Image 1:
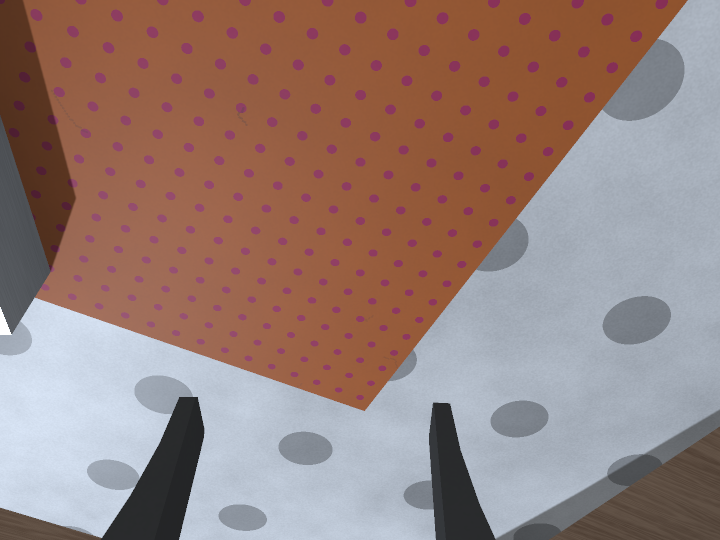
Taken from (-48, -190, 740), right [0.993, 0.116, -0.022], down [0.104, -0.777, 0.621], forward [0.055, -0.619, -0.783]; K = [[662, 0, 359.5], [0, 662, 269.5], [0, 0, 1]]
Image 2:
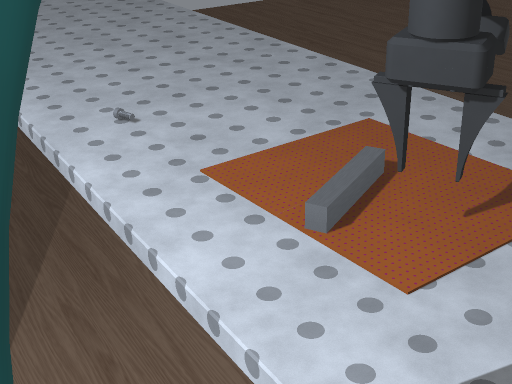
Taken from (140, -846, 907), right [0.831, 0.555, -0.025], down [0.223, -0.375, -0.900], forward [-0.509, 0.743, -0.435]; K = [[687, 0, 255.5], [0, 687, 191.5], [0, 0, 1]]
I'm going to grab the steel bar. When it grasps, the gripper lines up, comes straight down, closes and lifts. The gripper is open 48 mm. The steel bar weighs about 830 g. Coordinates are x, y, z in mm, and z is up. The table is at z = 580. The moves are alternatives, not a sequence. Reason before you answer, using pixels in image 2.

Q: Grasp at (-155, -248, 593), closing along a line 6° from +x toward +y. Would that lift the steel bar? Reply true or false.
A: Open fingertips: (323, 180) and (366, 188)
Their height above the table: 13 mm
Way in: clear.
The fingers overlap it by 15 mm from their tips.
Width at the pads: 23 mm
Once gripped, the pads press on it head-on.
Weight: about 830 g
Center of mass: (347, 185), 3 mm horizontally from the middle of where it's gripped
The pads can hold that.
Answer: true

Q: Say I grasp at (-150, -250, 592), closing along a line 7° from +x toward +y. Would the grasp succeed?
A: Open fingertips: (326, 183) and (369, 191)
Their height above the table: 12 mm
Way in: clear.
The fingers overlap it by 16 mm from their tips.
Width at the pads: 23 mm
Once gripped, the pads press on it head-on.
Weight: about 830 g
Center of mass: (347, 185), 1 mm horizontally from the middle of where it's gripped
The pads can hold that.
Answer: Yes

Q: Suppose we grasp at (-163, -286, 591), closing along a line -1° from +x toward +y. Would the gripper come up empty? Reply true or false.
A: Open fingertips: (301, 193) and (341, 204)
Their height above the table: 11 mm
Way in: a finger hits the steel bar at (344, 187).
Answer: true
